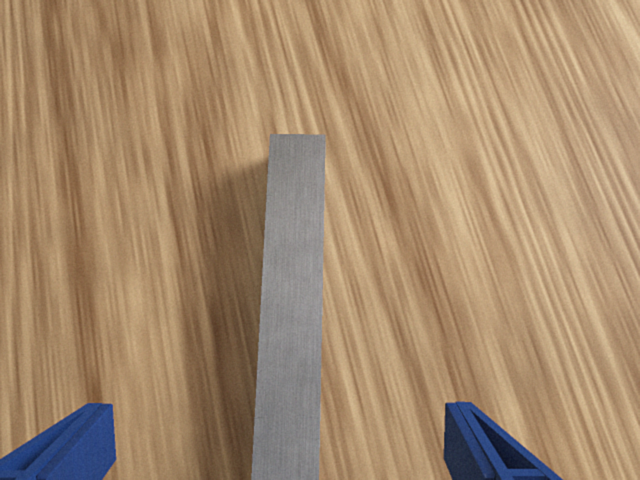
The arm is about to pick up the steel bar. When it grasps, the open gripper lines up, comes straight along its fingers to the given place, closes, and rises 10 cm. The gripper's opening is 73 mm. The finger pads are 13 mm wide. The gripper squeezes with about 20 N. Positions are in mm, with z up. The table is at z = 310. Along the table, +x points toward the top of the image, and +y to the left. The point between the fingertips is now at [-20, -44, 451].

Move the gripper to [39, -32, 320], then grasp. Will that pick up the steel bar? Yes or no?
Yes

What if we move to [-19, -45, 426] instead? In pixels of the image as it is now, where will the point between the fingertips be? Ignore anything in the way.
[291, 421]

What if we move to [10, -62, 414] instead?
[350, 319]

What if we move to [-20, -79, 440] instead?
[428, 428]

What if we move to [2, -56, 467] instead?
[333, 323]
